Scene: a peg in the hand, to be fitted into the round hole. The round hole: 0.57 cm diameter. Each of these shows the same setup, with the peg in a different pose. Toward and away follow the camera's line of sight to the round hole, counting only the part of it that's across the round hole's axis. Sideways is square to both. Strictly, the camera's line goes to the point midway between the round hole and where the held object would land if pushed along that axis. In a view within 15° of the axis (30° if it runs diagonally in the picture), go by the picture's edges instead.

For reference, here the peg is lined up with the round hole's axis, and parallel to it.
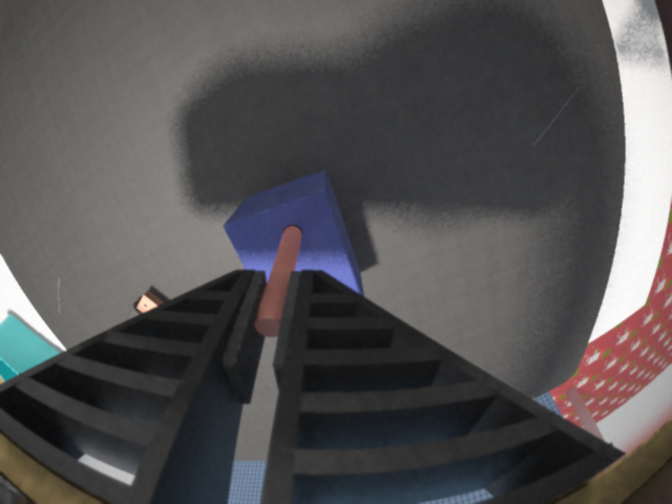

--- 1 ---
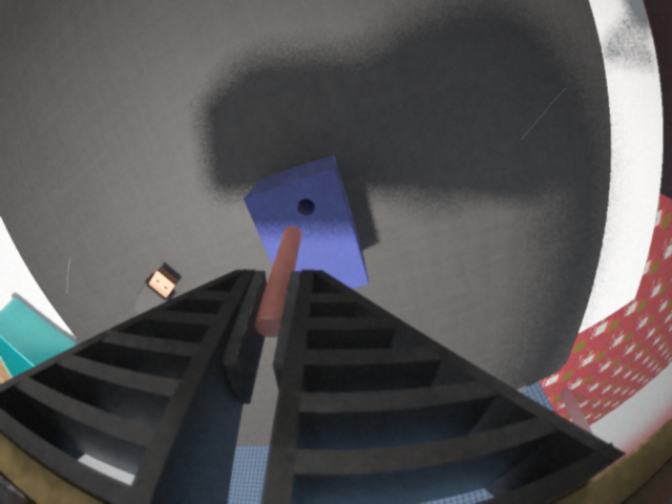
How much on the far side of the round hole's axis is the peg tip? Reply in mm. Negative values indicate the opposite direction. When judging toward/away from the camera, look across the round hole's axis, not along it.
+3.3

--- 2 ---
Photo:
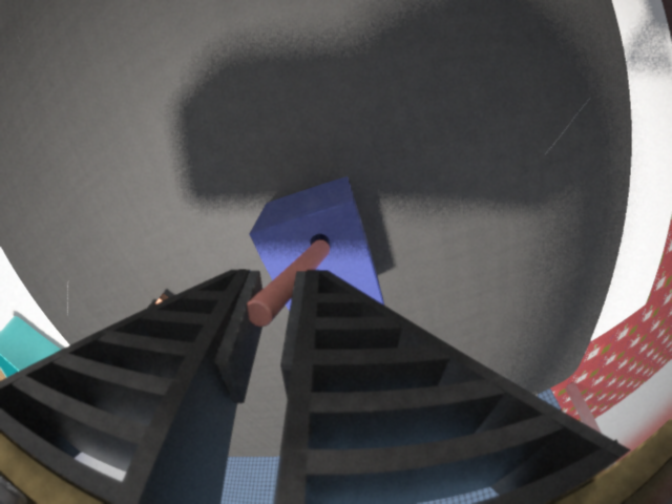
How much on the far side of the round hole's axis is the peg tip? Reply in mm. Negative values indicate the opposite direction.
+1.0

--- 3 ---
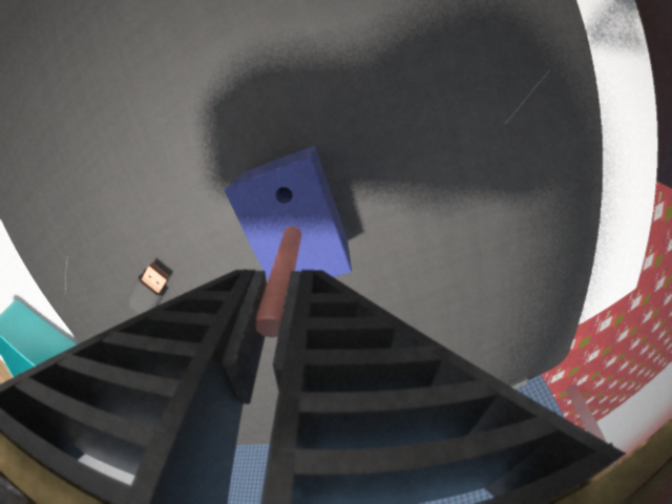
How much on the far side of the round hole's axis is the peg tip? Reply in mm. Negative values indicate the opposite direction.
+4.1
